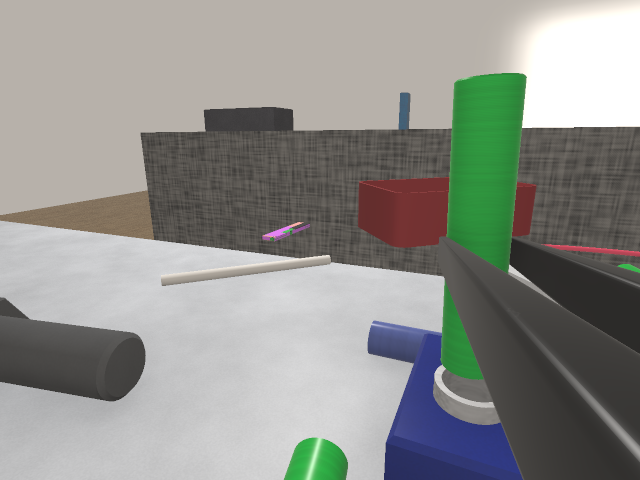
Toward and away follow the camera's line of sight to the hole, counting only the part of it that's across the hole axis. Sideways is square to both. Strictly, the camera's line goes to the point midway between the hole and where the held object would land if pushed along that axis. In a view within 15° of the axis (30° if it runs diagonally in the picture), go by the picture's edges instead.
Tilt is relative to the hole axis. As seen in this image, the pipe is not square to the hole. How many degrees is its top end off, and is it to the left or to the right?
2 degrees, to the left

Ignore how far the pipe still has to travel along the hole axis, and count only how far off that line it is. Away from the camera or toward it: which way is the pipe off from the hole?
away

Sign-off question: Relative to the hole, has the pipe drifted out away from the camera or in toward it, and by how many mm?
Out away from the camera, 3.4 mm

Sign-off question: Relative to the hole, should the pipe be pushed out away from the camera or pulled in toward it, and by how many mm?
In toward the camera, 3.4 mm

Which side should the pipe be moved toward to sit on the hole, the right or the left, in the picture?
right

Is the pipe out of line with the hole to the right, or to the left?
left
